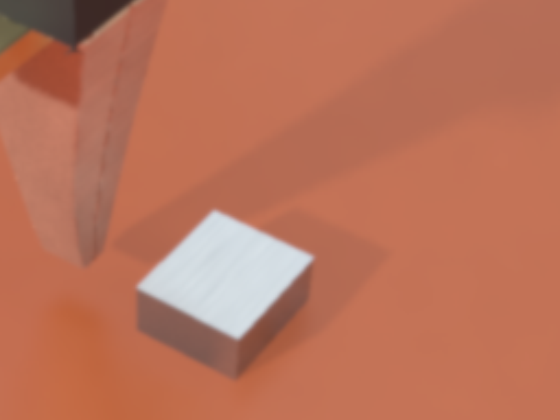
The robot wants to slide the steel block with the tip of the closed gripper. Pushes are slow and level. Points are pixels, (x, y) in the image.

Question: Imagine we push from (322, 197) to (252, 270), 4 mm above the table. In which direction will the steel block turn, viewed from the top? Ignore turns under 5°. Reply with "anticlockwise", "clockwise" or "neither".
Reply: neither
